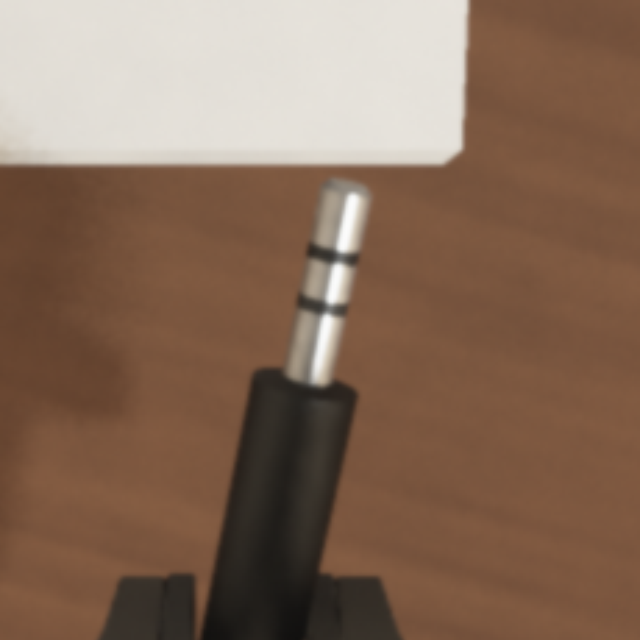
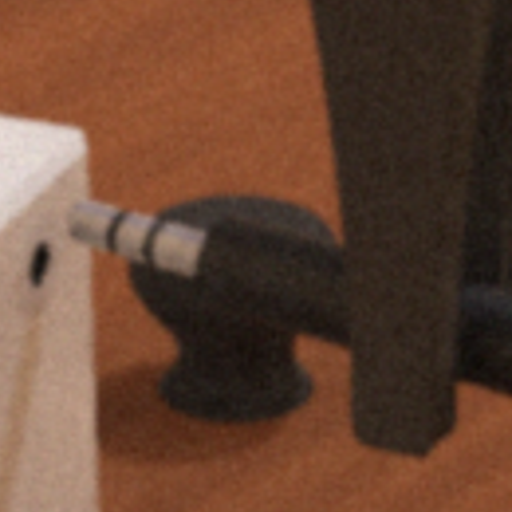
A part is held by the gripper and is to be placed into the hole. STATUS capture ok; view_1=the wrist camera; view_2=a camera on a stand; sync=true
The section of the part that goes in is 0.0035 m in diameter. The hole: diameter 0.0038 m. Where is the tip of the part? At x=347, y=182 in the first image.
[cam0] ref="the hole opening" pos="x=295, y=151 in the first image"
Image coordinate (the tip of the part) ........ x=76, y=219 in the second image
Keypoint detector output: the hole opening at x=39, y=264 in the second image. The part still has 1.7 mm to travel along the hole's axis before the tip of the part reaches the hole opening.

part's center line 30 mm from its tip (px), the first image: x=260, y=595
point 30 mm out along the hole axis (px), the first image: x=291, y=567
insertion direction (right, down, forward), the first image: [0.00, -0.95, -0.33]
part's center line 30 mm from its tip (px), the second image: x=395, y=311
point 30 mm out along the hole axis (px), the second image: x=392, y=328
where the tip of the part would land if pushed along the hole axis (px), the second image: x=57, y=216
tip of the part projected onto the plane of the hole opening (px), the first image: x=348, y=157
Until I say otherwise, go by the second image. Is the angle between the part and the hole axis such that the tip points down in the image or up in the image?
up
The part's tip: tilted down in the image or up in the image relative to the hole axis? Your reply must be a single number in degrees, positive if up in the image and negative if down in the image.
+5
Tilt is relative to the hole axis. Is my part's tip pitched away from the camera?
Yes.
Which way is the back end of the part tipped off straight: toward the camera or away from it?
The back end is tipped toward the camera.
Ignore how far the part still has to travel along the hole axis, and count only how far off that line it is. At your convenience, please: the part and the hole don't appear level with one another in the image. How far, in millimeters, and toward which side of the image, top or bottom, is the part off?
Toward the top, 4.0 mm
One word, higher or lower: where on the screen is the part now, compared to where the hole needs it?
higher
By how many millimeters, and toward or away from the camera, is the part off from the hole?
1.7 mm away from the camera.
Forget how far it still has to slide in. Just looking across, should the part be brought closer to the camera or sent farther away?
closer
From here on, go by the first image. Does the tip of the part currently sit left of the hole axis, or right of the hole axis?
right
